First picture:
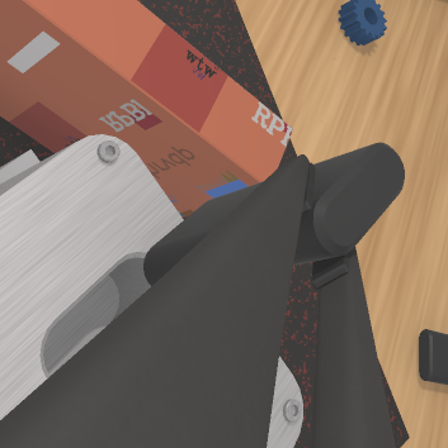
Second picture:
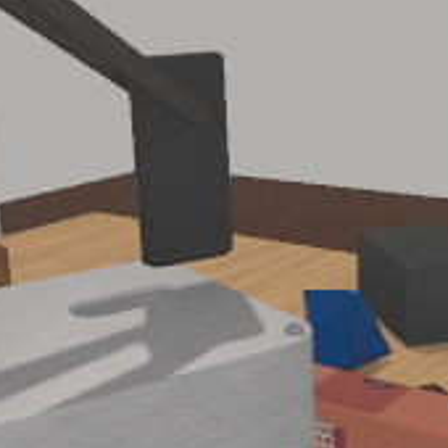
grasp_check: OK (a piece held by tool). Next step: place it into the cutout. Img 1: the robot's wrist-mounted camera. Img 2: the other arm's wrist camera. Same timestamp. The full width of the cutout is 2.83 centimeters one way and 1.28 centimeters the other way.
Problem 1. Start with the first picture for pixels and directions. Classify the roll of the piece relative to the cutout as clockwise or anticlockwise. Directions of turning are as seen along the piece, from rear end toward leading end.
clockwise
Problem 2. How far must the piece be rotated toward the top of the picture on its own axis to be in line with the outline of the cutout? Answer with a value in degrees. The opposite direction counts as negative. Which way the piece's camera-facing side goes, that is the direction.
-4
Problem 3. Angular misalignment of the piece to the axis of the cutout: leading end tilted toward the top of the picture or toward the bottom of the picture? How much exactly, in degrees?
0°
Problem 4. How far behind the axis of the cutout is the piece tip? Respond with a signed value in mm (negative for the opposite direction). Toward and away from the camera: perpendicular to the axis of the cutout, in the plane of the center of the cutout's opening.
15
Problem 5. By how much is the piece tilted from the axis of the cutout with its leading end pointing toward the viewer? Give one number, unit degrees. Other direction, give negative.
0
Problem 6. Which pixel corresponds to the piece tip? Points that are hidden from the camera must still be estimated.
(188, 243)
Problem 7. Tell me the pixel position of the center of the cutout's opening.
(111, 318)
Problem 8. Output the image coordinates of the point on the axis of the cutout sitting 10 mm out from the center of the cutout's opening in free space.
(137, 313)
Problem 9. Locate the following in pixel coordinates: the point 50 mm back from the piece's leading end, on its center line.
(362, 195)
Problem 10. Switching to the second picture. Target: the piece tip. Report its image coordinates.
(188, 258)
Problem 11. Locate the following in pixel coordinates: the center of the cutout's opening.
(127, 300)
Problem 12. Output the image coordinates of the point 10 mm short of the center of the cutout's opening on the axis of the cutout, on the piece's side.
(124, 261)
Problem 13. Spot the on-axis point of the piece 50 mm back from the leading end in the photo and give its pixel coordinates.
(176, 59)
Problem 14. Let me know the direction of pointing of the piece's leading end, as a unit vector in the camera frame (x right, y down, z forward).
[0.05, 0.97, 0.25]
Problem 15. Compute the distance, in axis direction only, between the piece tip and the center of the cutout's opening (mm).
7 mm
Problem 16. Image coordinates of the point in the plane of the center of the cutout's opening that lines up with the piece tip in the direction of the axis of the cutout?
(190, 284)
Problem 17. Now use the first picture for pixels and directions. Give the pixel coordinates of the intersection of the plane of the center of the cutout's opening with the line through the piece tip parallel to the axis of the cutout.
(170, 248)
